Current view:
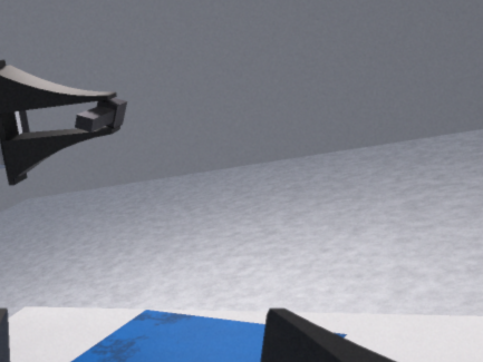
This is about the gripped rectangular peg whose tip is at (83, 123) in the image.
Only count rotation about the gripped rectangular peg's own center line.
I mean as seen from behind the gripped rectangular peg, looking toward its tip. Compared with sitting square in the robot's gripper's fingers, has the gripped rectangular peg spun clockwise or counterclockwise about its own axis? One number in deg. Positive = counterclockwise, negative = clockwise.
19
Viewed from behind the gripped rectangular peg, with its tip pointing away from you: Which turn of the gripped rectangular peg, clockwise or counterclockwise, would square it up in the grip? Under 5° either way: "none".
Clockwise
